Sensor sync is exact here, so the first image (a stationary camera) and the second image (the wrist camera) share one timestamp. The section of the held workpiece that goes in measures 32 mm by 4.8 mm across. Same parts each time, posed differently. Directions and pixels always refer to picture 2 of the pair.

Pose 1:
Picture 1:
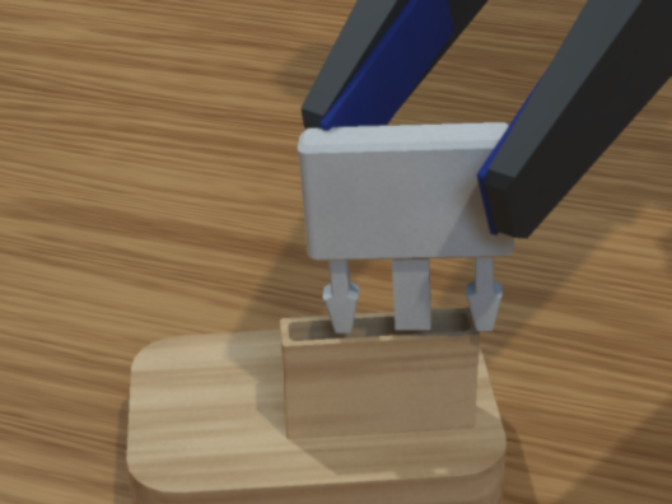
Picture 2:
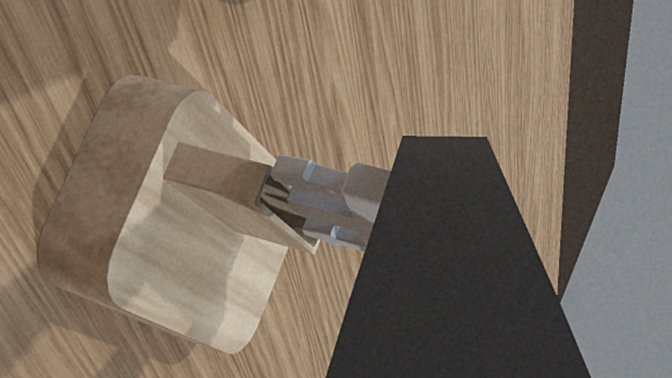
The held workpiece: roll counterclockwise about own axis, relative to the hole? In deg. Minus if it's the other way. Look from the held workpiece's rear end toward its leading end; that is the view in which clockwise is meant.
-8.7

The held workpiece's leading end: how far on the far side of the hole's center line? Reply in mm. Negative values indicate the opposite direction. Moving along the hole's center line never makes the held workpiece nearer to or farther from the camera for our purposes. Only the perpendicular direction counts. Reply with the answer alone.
-5

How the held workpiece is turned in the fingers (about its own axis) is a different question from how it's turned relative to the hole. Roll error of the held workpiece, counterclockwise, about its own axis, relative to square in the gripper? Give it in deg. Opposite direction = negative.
30.7

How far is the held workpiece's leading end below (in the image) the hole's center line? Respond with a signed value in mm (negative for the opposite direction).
-3
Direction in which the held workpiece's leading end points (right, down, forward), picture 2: [-0.94, -0.26, 0.24]

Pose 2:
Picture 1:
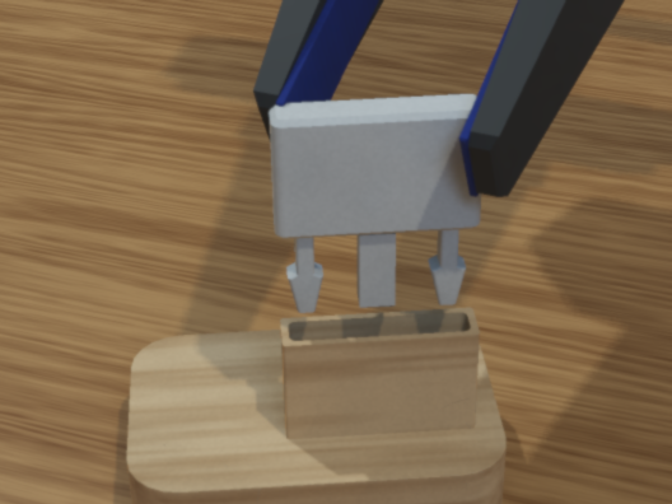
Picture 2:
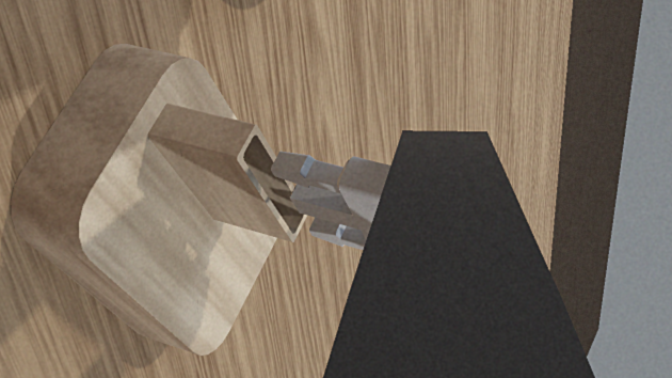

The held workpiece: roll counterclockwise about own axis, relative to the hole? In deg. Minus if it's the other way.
0.0

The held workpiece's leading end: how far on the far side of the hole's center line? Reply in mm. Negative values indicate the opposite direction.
0

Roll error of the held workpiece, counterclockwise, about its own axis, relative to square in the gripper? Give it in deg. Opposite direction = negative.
28.8

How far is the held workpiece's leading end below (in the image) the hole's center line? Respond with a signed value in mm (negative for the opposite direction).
1
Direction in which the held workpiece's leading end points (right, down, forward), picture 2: [-0.91, -0.24, 0.33]

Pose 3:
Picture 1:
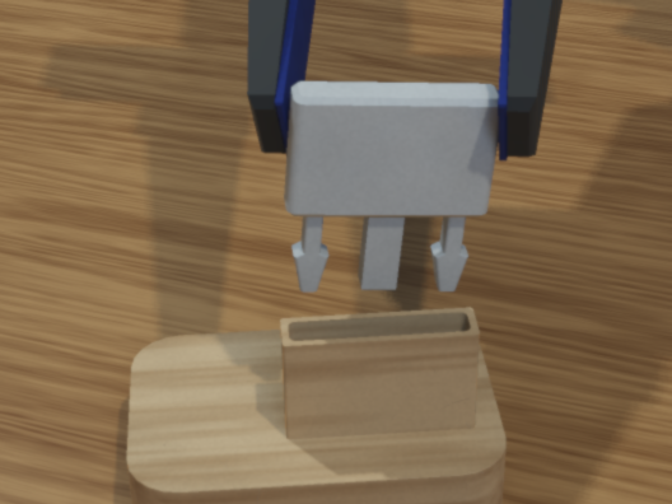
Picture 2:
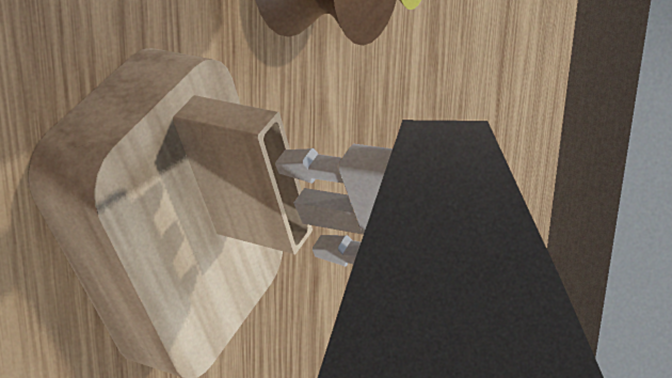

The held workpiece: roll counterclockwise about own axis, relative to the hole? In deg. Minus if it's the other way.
2.2

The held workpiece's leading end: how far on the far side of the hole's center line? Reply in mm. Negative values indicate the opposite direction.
-3

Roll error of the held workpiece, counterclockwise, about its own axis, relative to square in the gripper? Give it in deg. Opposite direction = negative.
14.7

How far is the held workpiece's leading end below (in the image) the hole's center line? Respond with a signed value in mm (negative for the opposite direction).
3
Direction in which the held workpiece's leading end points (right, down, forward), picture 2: [-0.90, -0.15, 0.42]

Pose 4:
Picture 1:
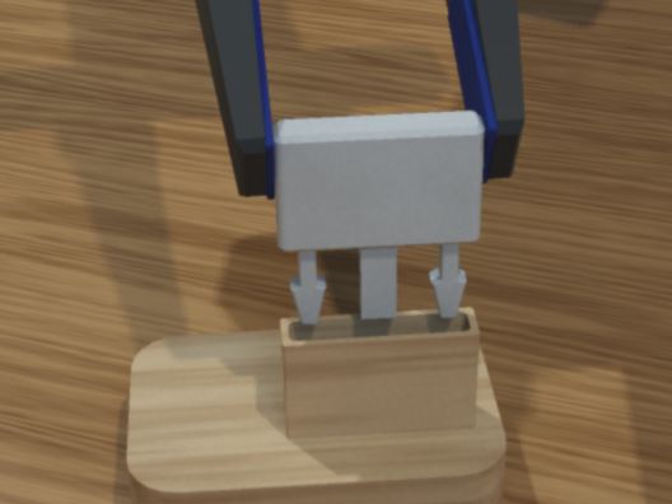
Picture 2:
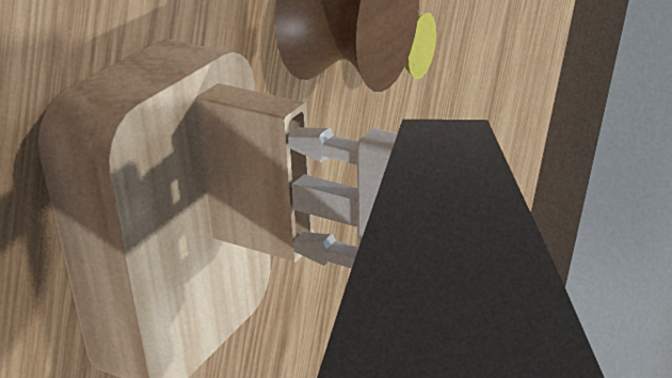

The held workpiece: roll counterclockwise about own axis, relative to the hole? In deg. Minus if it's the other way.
-1.5

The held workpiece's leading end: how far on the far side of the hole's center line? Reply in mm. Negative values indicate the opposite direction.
-2

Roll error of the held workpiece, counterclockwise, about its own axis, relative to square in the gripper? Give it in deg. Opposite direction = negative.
-2.9

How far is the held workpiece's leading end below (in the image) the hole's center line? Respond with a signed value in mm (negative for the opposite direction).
2
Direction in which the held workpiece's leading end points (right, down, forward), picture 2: [-0.92, -0.24, 0.32]

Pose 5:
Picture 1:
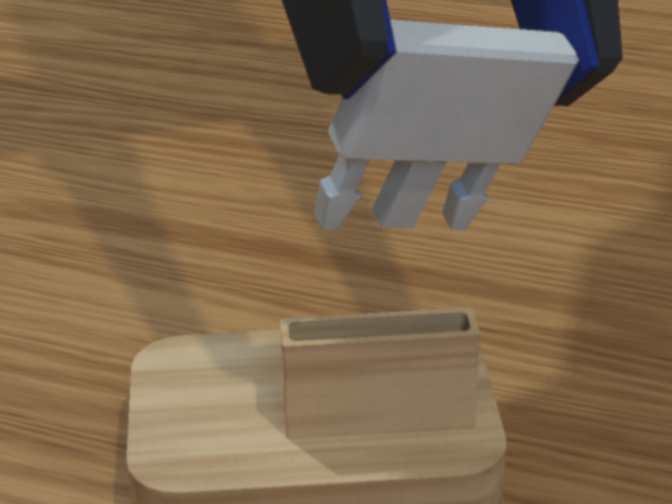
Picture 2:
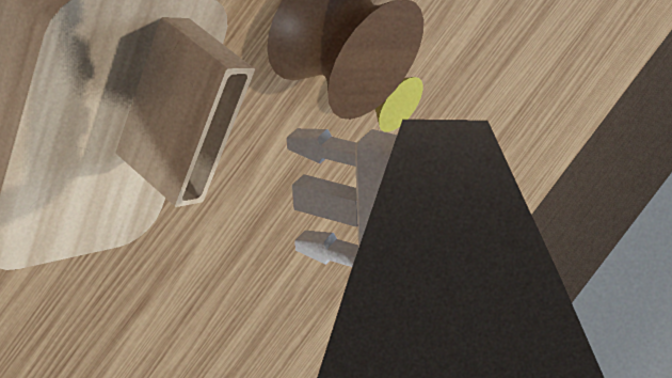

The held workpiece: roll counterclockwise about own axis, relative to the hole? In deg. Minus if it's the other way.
17.7

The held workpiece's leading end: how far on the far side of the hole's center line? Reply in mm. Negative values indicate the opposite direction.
1

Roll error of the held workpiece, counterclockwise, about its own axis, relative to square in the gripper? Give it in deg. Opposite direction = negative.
0.0

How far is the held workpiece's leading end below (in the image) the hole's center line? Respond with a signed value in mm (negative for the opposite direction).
-3
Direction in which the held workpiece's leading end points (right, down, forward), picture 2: [-0.92, -0.24, 0.32]
